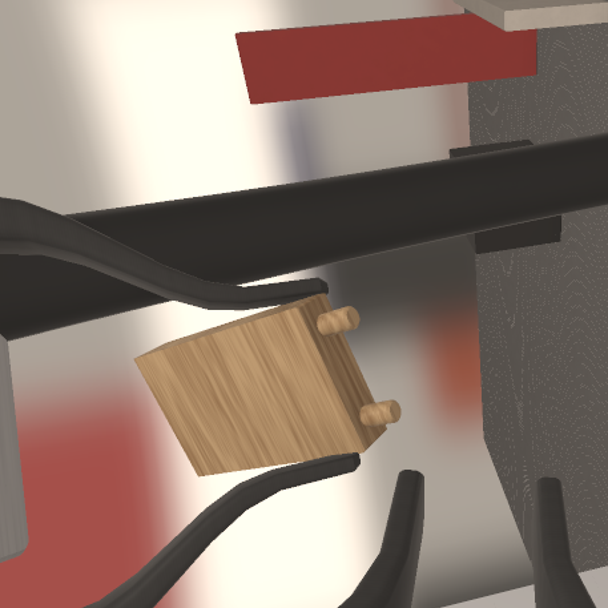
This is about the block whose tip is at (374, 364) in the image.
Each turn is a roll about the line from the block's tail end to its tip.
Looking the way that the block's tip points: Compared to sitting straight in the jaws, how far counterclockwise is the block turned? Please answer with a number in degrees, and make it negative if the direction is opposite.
-19
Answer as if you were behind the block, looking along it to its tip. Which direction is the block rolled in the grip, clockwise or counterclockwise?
clockwise
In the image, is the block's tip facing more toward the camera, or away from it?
toward
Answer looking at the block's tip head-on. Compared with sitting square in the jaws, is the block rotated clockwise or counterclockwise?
counterclockwise
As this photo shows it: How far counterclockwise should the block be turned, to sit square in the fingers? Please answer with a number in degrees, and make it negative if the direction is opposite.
-19
